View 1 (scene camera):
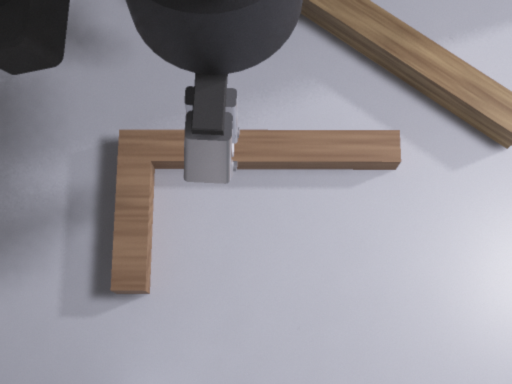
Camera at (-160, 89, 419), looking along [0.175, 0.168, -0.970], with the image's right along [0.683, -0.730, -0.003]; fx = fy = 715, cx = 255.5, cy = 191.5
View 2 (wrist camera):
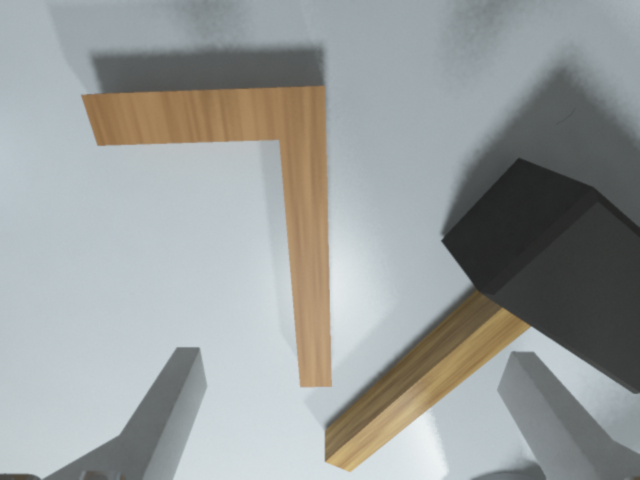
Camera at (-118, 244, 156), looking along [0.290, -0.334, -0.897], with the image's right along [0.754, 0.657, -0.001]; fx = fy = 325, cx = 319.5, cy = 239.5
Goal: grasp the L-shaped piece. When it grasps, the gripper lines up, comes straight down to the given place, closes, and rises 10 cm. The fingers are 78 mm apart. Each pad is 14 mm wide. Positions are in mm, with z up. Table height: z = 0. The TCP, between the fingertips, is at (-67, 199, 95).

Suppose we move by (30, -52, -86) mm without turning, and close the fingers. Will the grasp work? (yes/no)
yes

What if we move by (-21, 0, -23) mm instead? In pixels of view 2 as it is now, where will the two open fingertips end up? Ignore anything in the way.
(170, 275) and (425, 278)
